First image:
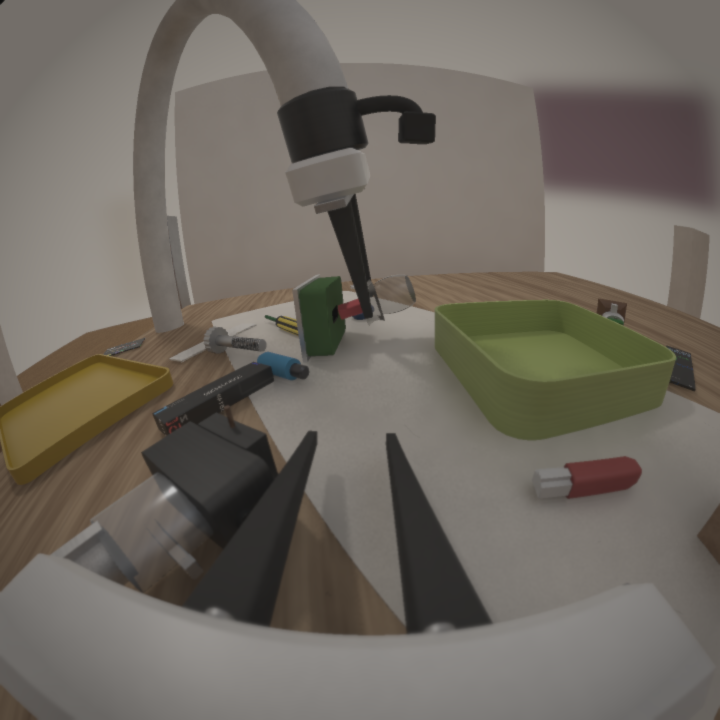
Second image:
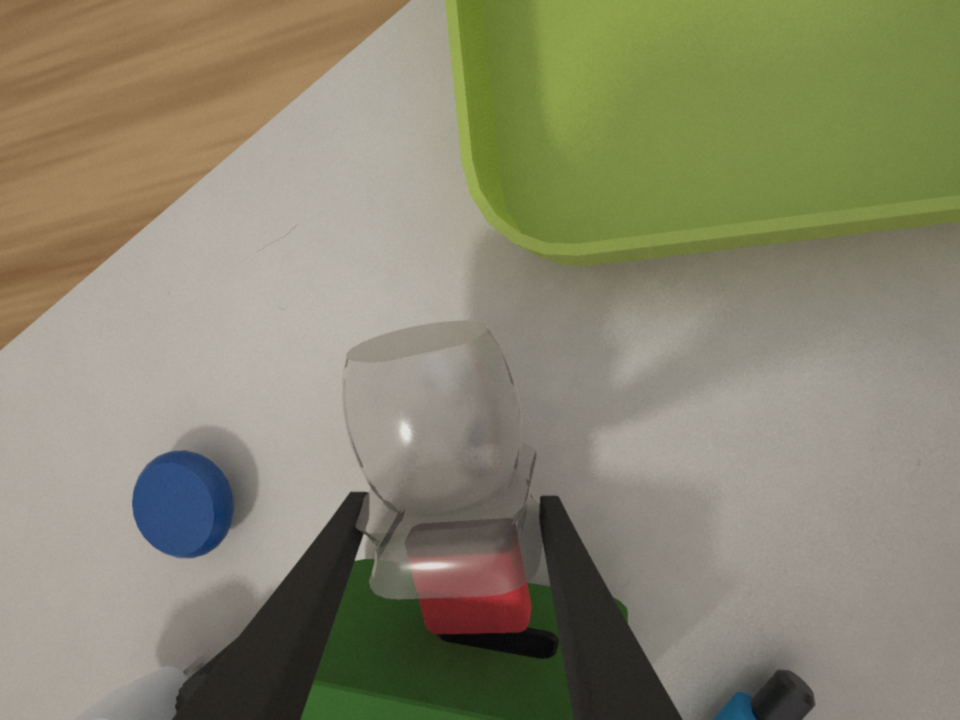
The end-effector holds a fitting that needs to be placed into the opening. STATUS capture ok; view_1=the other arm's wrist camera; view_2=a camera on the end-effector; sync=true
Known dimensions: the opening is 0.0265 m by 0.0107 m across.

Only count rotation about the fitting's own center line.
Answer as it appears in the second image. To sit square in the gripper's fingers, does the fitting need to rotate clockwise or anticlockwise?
anticlockwise

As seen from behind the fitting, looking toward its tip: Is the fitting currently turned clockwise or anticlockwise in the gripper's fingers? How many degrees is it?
clockwise, 11°
